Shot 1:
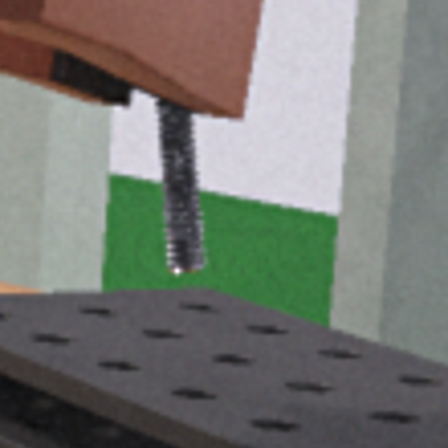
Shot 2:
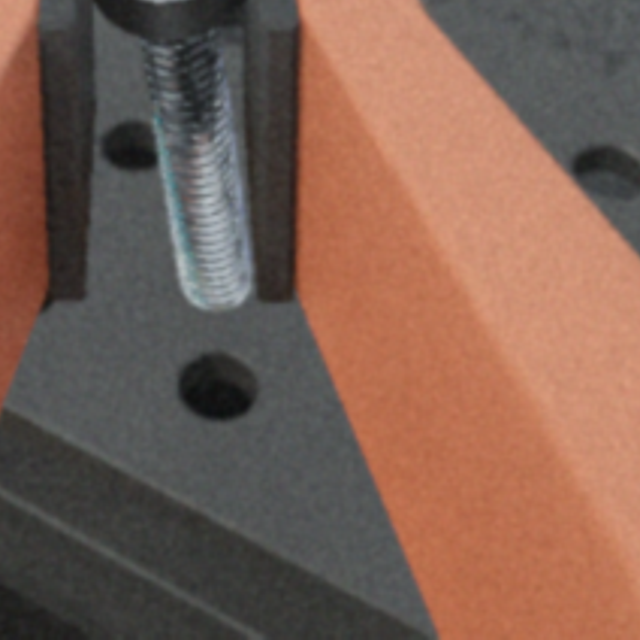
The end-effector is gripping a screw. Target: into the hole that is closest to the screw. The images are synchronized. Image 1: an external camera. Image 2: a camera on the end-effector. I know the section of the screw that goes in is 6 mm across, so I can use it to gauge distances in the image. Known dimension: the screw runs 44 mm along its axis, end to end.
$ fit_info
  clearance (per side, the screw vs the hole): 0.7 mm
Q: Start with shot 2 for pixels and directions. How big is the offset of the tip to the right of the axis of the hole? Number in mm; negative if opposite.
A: -0.3

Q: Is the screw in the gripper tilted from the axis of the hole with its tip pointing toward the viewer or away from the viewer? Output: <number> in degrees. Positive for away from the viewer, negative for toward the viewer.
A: 8

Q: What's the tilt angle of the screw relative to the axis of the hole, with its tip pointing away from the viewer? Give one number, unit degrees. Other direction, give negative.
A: 8

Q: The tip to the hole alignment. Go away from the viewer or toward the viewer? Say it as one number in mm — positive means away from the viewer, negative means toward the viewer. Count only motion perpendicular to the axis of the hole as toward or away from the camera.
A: 4.7

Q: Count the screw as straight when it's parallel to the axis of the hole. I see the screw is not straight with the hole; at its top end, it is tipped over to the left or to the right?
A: It is tipped to the left.
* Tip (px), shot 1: [187, 268]
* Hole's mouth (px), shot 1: [194, 393]
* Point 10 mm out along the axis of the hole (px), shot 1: [199, 330]
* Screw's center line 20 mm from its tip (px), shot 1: [176, 139]
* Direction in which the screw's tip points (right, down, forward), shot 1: [0.08, 0.97, 0.23]
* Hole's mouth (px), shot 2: [218, 384]
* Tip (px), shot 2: [217, 282]
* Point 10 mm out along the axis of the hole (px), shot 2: [220, 314]
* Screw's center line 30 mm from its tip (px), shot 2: [183, 59]
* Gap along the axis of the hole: 20.1 mm
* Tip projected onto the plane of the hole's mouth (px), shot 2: [213, 427]
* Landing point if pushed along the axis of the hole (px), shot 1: [177, 397]
